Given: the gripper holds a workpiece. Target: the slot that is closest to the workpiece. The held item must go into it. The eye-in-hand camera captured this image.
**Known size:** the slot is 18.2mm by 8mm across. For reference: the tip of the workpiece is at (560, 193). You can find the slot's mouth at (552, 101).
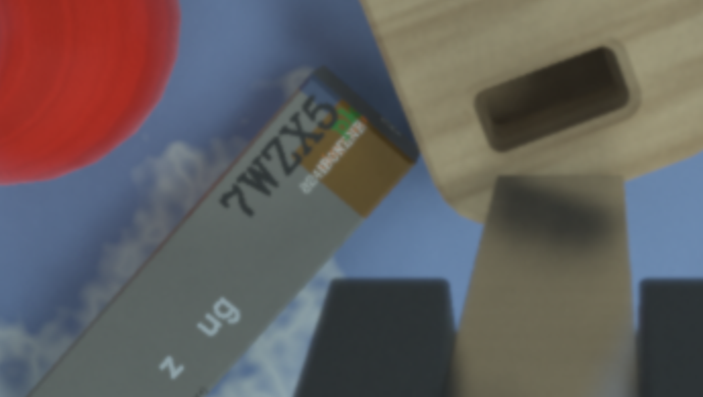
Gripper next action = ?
Tilt the workpiece's back end 4° right and 7° up in the image, pivoting on its tip. Twist it 20° counterclockwise, as seen from its back end. Move the workpiece 10.7 mm up in the image. Then slide it straight in.
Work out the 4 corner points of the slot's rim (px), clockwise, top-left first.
(468, 96), (612, 42), (635, 105), (493, 159)
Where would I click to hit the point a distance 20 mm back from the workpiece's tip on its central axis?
(555, 253)
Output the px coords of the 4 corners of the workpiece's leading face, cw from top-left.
(499, 175), (621, 175), (621, 210), (499, 210)
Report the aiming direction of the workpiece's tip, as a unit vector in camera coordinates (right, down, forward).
[0.00, -0.32, 0.95]
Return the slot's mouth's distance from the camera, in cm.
14.7 cm
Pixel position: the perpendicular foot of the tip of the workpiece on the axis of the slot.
(553, 103)
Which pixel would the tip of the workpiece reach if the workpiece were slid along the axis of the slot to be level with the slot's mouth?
(559, 189)
